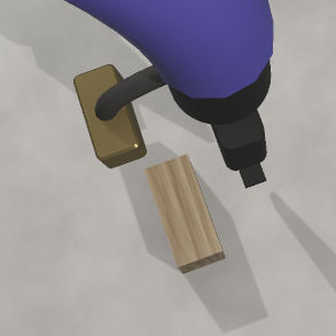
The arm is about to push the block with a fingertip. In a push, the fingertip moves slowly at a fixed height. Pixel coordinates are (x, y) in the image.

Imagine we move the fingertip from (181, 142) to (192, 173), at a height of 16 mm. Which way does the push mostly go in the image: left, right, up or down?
down

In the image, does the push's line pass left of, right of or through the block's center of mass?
Right of it

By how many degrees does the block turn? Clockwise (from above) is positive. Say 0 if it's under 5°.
9
